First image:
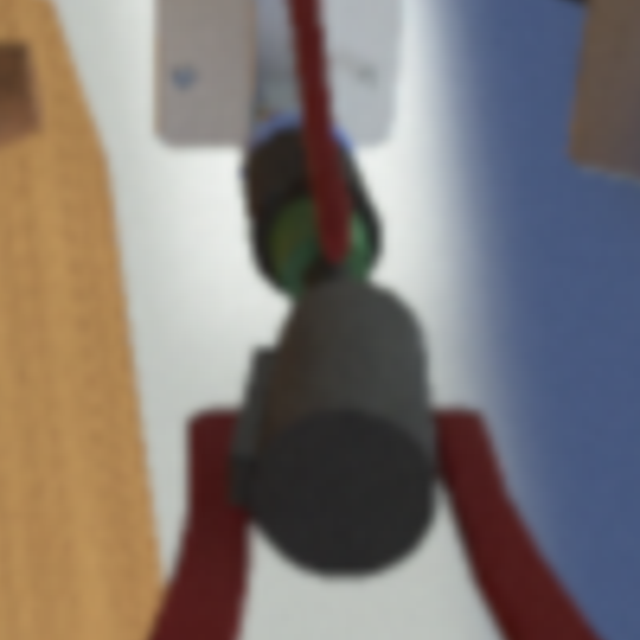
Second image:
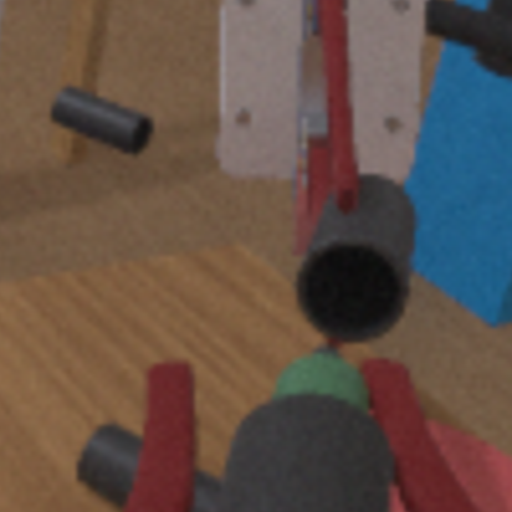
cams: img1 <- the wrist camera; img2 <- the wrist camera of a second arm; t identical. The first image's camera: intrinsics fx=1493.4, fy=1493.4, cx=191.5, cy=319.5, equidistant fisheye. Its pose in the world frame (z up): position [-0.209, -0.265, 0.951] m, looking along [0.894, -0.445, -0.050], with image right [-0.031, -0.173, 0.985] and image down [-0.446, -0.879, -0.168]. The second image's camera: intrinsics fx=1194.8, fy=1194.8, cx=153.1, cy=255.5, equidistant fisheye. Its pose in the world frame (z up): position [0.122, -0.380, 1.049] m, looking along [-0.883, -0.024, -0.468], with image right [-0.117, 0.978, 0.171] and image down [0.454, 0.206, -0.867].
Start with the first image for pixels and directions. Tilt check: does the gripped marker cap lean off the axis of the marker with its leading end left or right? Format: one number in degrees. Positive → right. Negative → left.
6.1
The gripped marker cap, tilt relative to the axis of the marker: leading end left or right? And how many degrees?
right, 6.1°
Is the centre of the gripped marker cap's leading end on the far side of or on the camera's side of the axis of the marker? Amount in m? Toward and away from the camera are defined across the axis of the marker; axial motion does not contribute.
camera's side, 0.0023 m
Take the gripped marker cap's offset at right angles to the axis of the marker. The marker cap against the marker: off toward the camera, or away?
toward the camera
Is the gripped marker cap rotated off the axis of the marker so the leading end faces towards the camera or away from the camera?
away
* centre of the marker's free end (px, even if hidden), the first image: (333, 304)
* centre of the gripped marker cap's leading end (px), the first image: (351, 349)
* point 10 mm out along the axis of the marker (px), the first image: (340, 331)
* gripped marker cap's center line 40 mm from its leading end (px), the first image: (344, 491)
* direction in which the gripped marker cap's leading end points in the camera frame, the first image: [0.12, -0.33, 0.94]
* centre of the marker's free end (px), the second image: (327, 357)
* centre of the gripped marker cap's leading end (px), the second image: (351, 290)
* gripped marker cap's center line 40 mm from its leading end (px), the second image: (368, 221)
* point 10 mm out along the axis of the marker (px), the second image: (331, 324)
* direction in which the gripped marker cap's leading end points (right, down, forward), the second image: [-0.24, 0.31, -0.92]
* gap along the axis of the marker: 0.0218 m
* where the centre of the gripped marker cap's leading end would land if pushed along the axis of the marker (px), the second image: (343, 358)
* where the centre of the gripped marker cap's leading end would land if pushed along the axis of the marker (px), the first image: (334, 287)
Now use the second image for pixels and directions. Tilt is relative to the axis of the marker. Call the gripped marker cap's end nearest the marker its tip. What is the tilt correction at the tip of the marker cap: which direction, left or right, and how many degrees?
Right, 2.7°
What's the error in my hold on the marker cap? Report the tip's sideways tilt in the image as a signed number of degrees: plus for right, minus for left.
-2.7°
